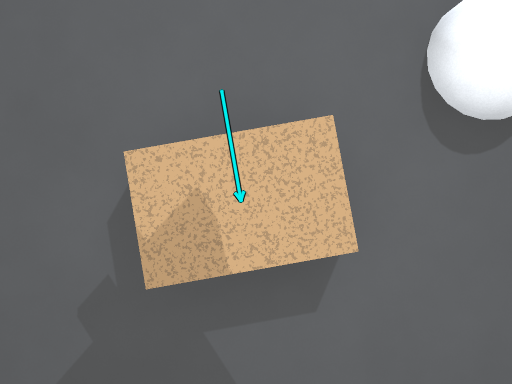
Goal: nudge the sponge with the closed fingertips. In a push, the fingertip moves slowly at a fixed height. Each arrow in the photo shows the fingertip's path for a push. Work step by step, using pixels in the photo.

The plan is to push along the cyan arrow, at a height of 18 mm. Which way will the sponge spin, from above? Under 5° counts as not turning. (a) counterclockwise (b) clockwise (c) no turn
Center of mass: (241, 201)
Path: (221, 91) to (240, 200)
The line of the push goes through the center of mass.
That leaves almost no lever to turn it.
Answer: c
